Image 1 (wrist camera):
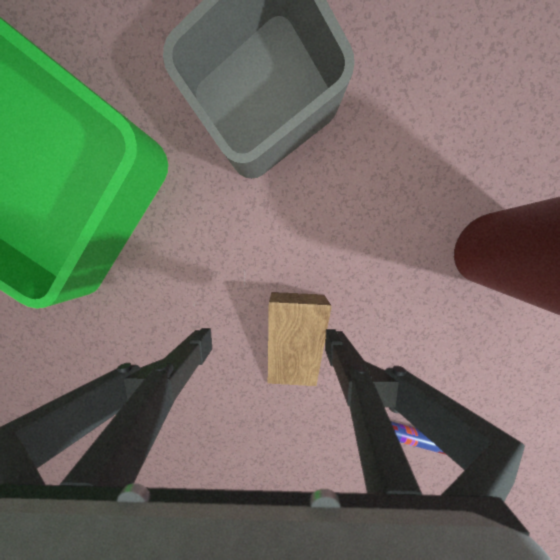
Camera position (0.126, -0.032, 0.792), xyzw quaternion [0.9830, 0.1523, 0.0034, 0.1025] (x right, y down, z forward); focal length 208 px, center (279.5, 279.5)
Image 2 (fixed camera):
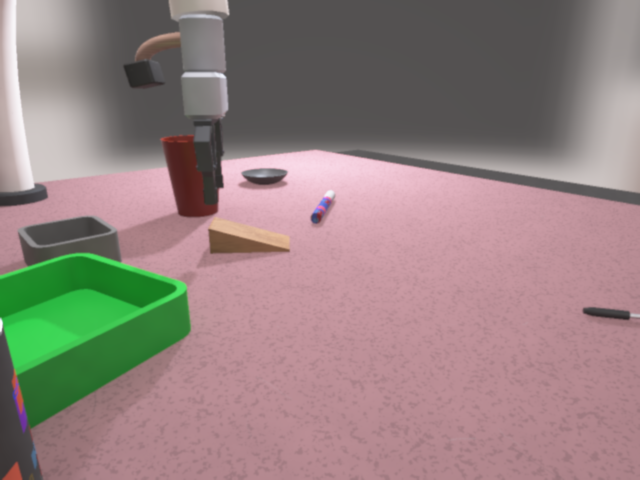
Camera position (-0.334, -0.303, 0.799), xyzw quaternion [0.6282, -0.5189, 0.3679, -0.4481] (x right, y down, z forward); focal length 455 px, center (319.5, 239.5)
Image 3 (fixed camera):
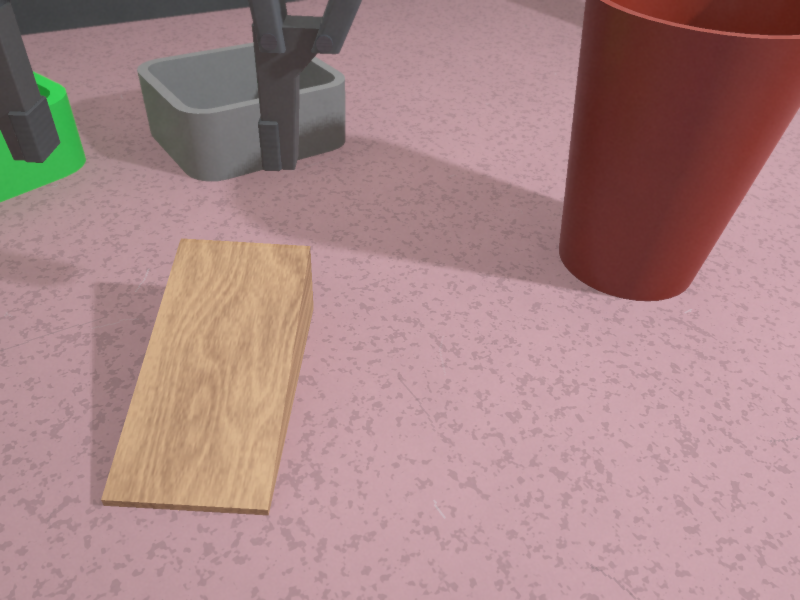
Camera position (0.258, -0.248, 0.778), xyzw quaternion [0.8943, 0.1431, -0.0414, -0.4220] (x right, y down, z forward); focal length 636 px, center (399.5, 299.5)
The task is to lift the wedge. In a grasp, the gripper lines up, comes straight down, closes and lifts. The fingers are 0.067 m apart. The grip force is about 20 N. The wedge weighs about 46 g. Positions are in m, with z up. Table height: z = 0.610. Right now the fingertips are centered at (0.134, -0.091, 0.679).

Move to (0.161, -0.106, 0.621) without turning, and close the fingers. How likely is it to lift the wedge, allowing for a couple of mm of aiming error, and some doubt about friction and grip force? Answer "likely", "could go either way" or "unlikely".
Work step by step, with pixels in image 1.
Open fingertips: (260, 330) and (335, 331)
Their height above the table: 0.011 m
Way in: clear.
The fingers overlap it by 0.013 m from their tips.
Width at the pads: 0.047 m
Once gripped, the pads press on it head-on.
Weight: about 46 g
Center of mass: (296, 332), 0.002 m horizontally from the middle of where it's gripped
The pads can hold that.
Answer: likely

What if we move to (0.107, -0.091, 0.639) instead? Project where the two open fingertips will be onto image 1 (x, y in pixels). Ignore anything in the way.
(196, 303) and (282, 304)

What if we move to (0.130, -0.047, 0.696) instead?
(211, 271) and (354, 271)

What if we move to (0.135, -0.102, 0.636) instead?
(228, 324) and (311, 325)

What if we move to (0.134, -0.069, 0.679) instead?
(220, 305) and (338, 306)
